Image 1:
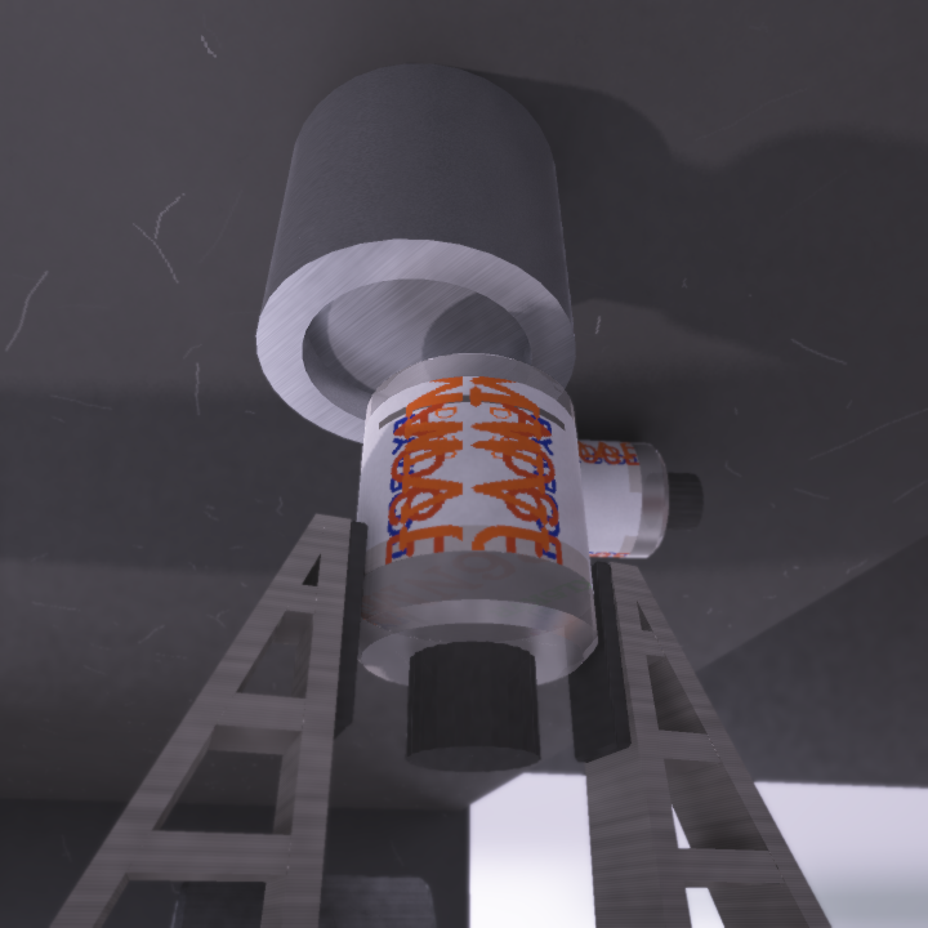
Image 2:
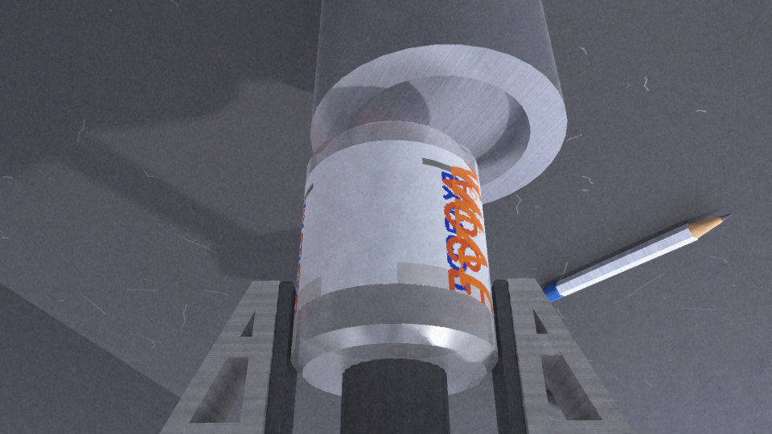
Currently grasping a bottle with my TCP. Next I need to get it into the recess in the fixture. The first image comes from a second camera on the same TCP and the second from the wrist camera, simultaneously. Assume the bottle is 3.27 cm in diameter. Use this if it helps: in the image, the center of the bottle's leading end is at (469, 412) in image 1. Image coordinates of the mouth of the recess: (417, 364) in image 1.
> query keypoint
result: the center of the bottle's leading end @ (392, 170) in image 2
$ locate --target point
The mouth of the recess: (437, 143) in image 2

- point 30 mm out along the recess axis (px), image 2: (445, 277)
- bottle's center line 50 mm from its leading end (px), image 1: (473, 741)
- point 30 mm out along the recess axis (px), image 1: (410, 531)
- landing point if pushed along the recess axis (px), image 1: (469, 378)
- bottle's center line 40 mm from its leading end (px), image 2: (394, 374)
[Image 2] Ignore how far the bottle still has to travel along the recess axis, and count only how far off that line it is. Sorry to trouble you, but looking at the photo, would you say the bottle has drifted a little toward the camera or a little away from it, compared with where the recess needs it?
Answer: toward
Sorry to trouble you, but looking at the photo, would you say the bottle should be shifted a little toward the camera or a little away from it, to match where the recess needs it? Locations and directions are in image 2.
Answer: away
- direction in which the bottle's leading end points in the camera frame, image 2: [0.00, -0.84, 0.54]
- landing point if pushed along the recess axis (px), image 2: (391, 142)
